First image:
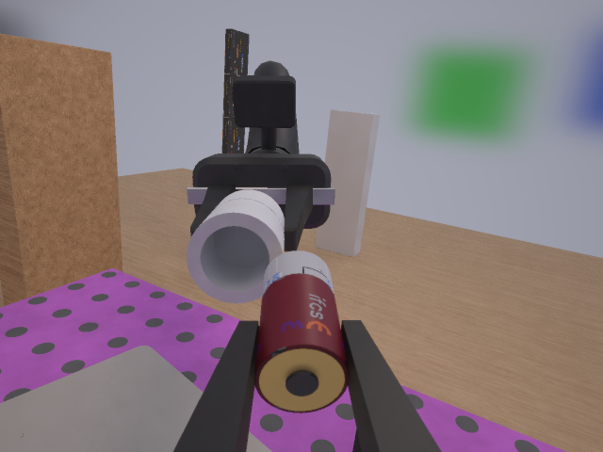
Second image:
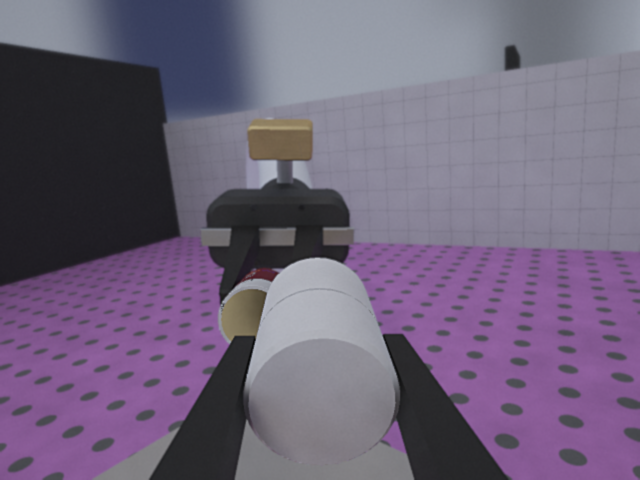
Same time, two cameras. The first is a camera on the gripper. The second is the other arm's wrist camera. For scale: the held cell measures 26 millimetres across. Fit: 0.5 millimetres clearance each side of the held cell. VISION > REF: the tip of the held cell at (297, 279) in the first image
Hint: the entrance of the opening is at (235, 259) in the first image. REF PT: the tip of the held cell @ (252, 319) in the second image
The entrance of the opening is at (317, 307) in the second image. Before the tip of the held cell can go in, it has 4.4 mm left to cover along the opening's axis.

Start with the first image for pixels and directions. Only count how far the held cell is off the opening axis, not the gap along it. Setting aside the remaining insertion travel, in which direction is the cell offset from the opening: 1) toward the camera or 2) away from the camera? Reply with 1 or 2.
2
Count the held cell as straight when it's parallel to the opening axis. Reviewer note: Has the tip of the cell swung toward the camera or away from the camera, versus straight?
The tip has swung 11° toward the camera.
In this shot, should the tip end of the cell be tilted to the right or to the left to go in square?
It should be tilted to the right.
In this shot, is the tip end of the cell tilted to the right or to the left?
It's tilted to the left.
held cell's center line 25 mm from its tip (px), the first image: (299, 321)
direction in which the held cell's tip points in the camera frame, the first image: [-0.04, -0.44, 0.90]
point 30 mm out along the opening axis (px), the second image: (315, 278)
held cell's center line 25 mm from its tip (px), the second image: (259, 305)
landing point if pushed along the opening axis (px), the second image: (250, 324)
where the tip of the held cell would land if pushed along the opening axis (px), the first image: (297, 275)
